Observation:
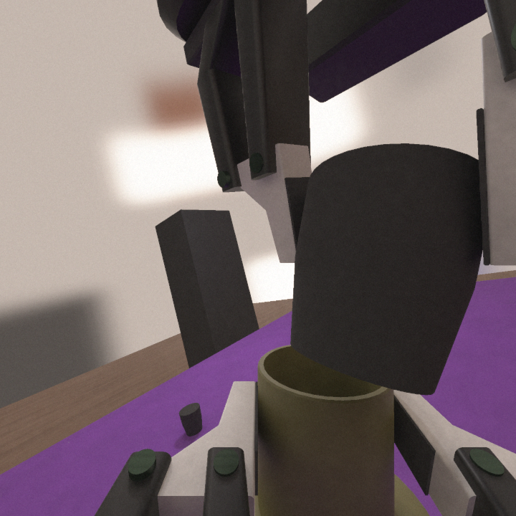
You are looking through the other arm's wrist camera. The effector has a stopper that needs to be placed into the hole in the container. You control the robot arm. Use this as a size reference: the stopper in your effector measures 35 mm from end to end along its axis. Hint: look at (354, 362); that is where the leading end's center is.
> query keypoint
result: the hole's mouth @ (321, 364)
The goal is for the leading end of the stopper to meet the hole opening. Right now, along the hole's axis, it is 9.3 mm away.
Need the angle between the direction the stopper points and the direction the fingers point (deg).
29°
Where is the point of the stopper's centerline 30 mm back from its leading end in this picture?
(382, 216)
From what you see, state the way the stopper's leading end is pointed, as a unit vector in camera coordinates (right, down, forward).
[-0.25, 0.96, -0.13]
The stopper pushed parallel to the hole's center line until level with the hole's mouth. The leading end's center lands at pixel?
(354, 411)
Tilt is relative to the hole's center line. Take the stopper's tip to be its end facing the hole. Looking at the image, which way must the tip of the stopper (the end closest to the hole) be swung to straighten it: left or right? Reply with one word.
right
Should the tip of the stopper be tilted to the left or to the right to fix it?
The tip should be tilted to the right.
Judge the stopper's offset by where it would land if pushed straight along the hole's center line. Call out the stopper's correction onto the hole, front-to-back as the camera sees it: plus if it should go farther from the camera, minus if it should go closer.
+19 mm
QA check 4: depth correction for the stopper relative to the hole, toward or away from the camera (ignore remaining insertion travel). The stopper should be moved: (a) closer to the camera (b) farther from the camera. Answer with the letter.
b
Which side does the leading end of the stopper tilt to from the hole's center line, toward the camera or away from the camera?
Toward
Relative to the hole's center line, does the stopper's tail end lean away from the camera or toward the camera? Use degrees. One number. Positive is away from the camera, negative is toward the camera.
11
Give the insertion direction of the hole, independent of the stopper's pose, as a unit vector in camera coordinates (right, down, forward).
[0.00, 1.00, -0.01]
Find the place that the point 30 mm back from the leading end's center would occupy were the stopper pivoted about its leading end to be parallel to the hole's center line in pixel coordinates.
(353, 207)
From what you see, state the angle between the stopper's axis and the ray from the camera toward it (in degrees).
81°
